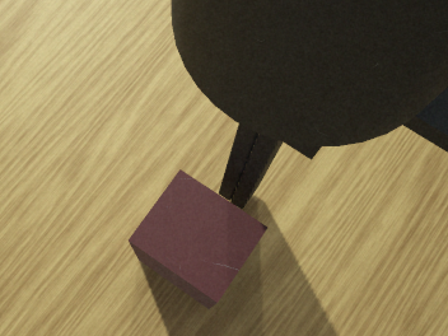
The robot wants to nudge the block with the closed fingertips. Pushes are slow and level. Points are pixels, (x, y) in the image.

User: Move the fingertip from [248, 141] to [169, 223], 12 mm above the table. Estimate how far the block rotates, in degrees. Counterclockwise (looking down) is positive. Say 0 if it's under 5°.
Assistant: 32
